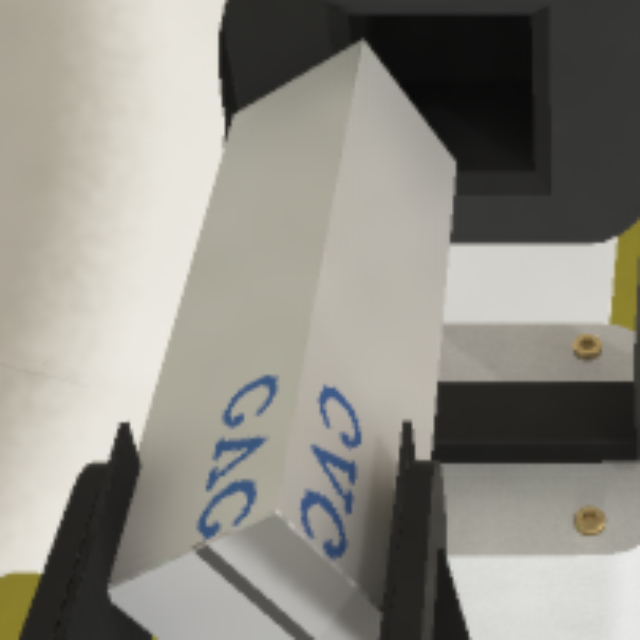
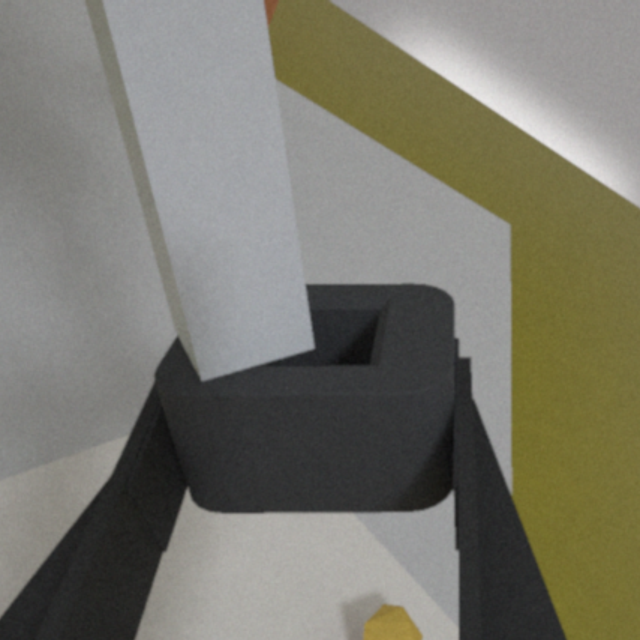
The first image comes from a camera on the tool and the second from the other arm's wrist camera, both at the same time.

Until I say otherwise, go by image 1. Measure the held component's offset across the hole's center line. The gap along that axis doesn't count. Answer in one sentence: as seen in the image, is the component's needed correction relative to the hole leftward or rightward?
Its needed correction is rightward.

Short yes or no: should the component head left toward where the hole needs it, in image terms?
No

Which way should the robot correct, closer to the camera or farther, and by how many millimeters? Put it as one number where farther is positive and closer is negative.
-6 mm

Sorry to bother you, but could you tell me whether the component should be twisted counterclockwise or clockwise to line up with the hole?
Clockwise

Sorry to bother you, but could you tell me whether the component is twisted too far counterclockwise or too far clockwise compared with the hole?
Counterclockwise

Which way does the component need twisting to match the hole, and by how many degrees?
Clockwise, 31°

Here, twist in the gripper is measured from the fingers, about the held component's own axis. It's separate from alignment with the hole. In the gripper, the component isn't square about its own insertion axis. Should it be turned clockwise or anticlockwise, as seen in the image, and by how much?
clockwise, 31°
